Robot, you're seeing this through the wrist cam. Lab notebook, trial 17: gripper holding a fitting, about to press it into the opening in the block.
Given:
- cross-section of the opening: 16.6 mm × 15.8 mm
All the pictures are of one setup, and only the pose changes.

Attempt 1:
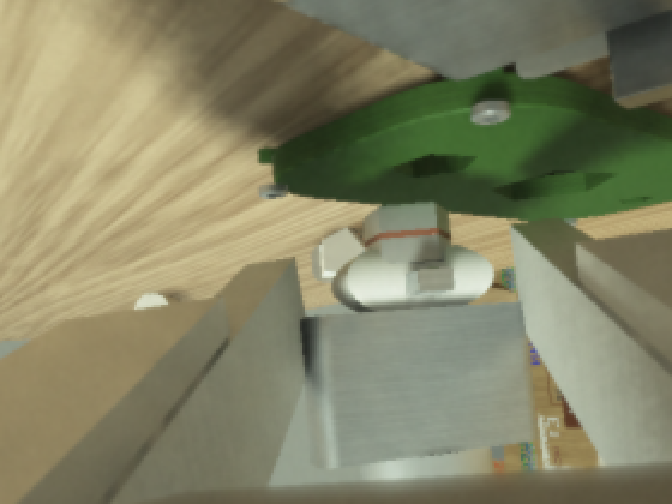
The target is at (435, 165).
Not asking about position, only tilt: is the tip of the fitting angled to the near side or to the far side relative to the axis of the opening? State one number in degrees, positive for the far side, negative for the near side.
0
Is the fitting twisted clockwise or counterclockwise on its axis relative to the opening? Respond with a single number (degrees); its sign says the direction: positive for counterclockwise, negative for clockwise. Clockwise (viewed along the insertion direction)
27
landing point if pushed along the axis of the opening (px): (401, 165)

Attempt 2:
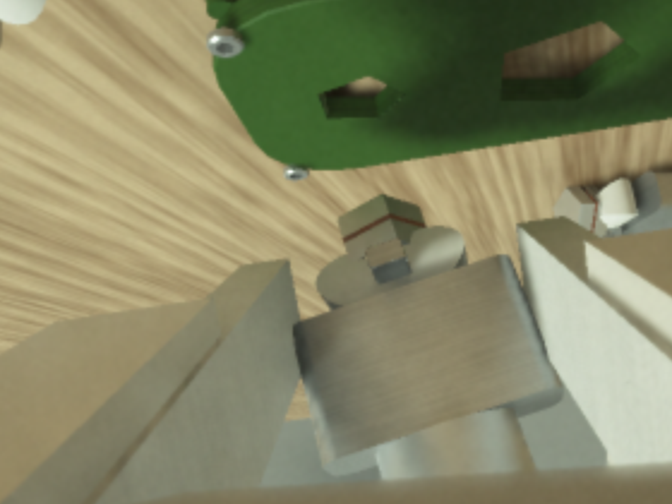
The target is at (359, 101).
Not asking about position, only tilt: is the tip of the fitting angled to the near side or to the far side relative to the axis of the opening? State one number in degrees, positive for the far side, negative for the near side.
11
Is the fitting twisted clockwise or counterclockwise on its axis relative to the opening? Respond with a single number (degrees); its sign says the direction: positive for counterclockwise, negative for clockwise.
3
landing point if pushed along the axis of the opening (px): (361, 109)

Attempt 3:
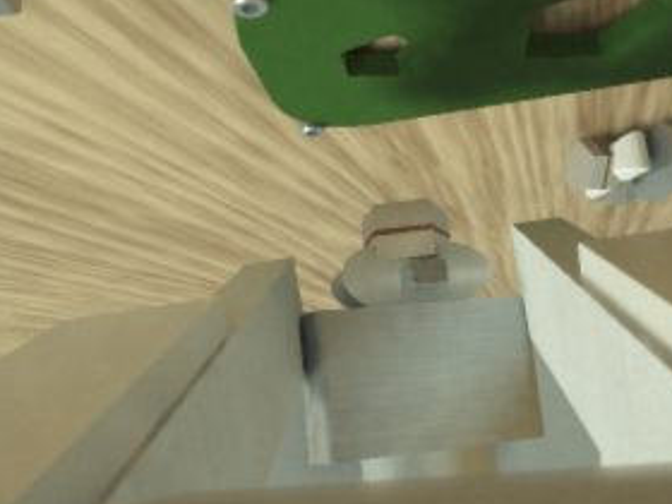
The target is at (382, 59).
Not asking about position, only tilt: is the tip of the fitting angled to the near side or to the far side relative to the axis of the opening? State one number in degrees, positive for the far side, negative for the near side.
0
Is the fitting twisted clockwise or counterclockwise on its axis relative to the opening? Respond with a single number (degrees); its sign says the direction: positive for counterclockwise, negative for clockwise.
-18
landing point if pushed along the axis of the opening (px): (380, 65)

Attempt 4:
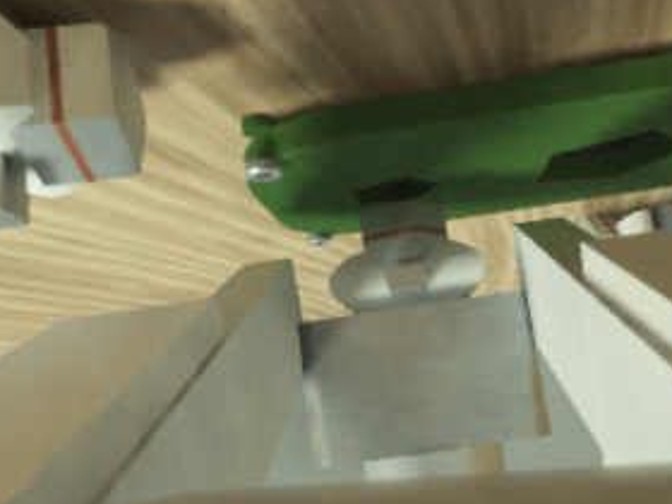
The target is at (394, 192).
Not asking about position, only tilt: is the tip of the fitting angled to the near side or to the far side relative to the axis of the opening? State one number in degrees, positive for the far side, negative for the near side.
0
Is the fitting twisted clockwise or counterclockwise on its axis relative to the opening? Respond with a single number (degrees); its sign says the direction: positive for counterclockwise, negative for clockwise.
0
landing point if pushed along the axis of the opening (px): (394, 192)

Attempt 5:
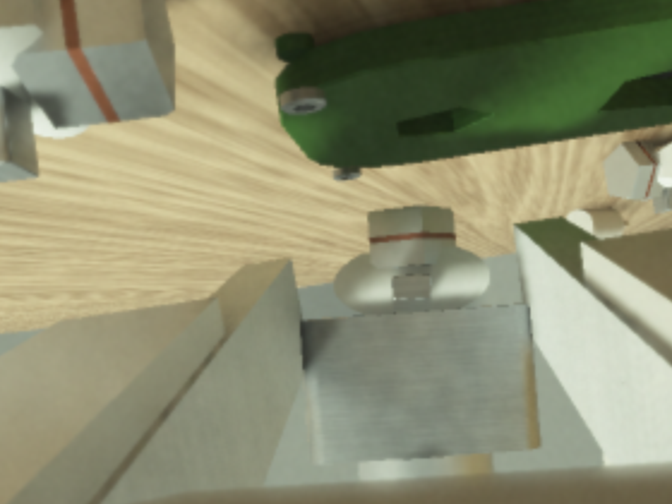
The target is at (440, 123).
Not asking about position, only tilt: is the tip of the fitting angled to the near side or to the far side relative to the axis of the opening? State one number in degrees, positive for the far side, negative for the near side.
0
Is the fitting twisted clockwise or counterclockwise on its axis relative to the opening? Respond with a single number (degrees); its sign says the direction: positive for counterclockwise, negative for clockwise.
0
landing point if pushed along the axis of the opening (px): (397, 149)
